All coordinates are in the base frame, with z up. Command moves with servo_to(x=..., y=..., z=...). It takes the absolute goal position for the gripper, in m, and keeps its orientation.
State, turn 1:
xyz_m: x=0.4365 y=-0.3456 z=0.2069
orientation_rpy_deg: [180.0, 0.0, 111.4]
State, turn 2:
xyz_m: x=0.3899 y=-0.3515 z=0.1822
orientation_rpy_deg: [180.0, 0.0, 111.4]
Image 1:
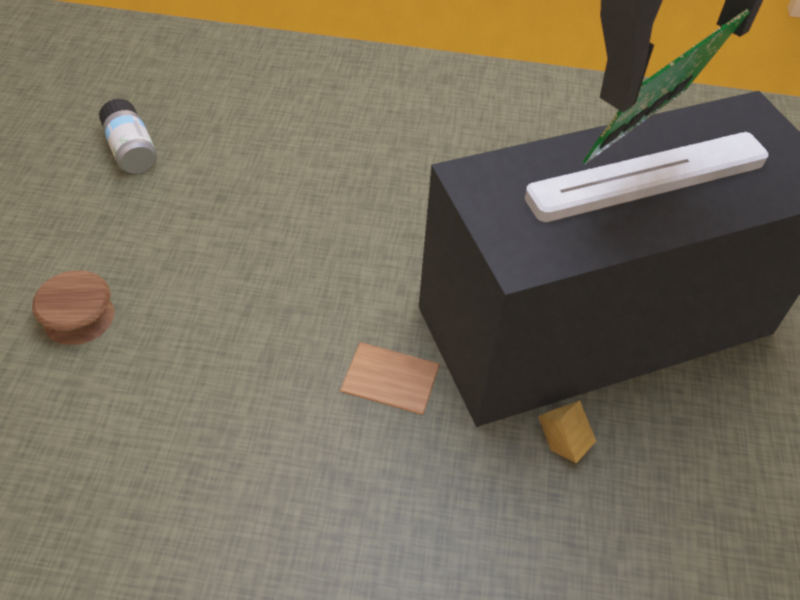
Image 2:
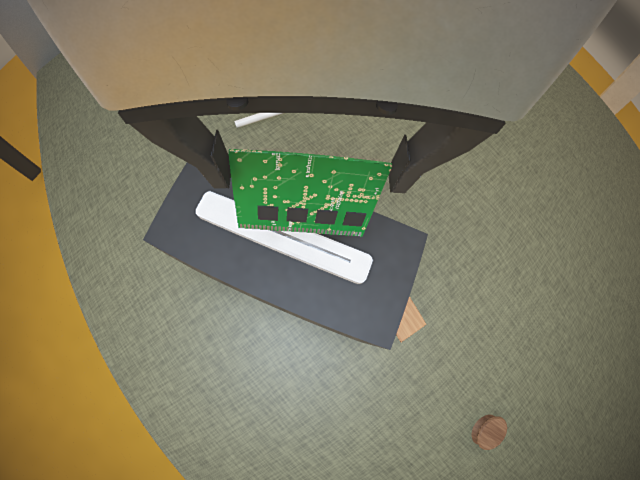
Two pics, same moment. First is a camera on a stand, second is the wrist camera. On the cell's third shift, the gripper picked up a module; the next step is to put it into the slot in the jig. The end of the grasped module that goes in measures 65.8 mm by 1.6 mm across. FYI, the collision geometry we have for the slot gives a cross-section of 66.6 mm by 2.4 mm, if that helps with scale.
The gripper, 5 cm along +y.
servo_to(x=0.3899, y=-0.3015, z=0.1822)
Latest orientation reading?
[180.0, 0.0, 111.4]
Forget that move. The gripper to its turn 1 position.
servo_to(x=0.4365, y=-0.3456, z=0.2069)
